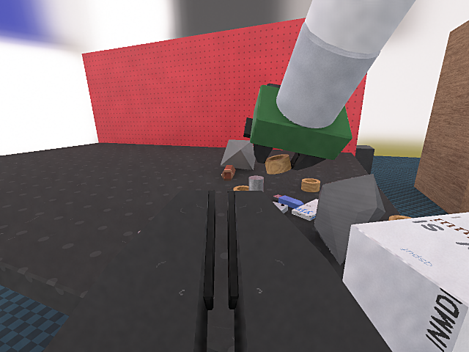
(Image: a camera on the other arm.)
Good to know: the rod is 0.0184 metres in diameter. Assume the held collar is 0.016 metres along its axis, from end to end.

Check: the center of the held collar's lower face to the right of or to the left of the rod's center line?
Right

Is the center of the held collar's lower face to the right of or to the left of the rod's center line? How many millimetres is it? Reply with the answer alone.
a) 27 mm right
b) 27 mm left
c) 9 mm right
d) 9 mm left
a

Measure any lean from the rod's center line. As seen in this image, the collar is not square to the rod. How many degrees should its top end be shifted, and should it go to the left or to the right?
14 degrees, to the right

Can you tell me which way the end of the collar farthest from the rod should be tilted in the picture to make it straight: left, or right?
Right
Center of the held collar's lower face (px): (279, 170)
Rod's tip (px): (256, 177)
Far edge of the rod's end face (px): (256, 175)
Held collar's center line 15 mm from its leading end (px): (276, 158)
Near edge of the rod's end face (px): (255, 179)
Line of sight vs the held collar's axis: 75°
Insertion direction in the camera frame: [0.01, 0.96, 0.29]
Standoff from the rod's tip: 10 mm
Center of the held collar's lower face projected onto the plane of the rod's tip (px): (278, 178)
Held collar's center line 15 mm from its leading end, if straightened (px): (279, 158)
